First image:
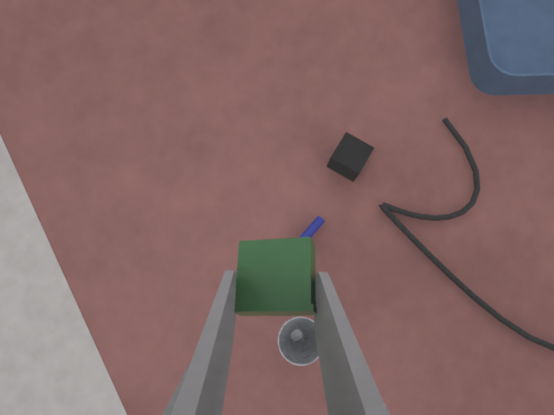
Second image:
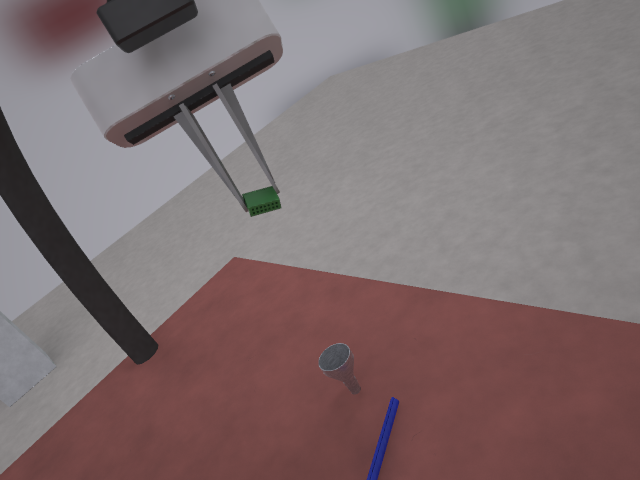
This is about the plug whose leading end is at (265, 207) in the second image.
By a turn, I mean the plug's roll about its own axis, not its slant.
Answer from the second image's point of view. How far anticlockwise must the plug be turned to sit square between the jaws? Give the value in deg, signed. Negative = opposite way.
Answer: 17
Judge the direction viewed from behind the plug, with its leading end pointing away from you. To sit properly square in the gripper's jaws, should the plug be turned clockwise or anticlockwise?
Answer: Clockwise
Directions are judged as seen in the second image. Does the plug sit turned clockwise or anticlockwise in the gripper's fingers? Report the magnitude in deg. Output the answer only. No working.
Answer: 17° clockwise
